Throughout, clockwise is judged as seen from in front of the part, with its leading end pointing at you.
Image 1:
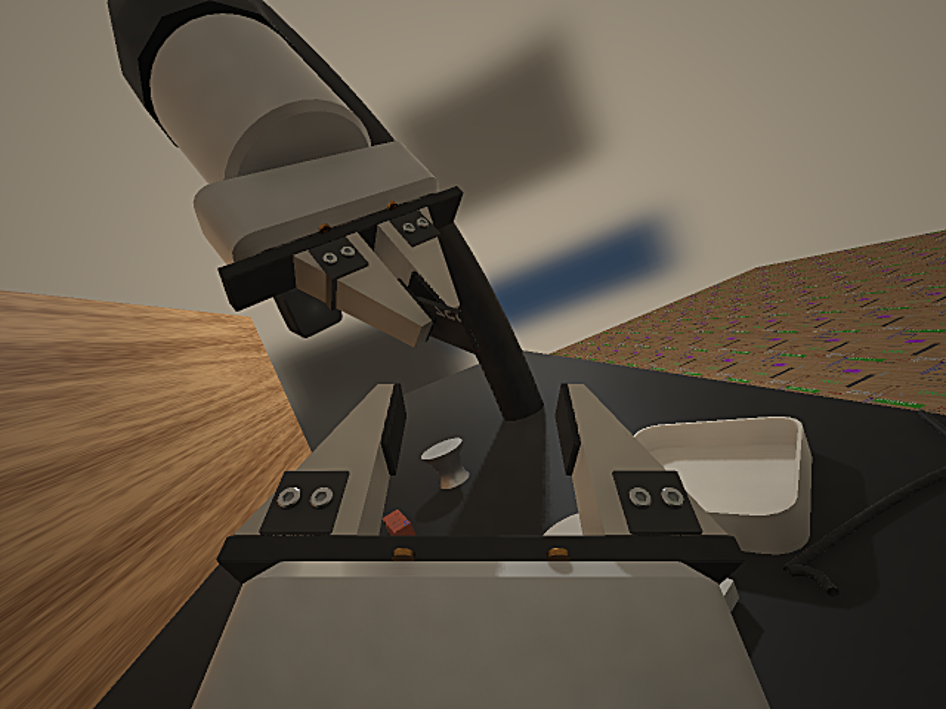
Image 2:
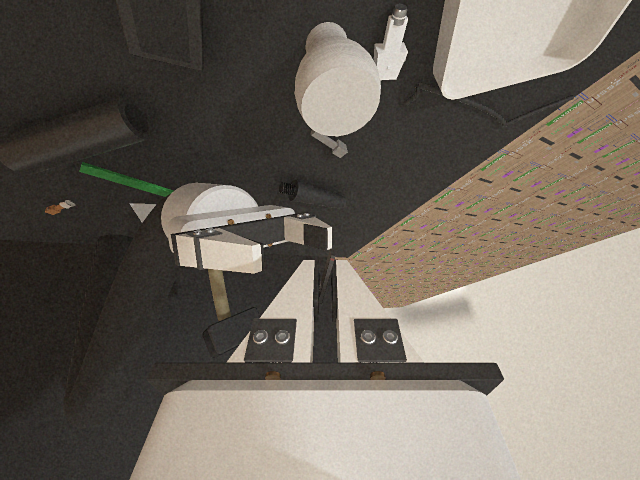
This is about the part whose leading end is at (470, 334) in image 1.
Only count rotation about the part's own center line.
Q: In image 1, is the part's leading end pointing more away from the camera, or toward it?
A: Toward

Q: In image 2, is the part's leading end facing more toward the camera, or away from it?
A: Away

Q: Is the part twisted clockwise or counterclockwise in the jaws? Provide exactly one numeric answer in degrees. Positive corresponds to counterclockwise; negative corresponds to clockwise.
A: 16

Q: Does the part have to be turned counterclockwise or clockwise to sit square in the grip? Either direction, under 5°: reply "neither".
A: Clockwise
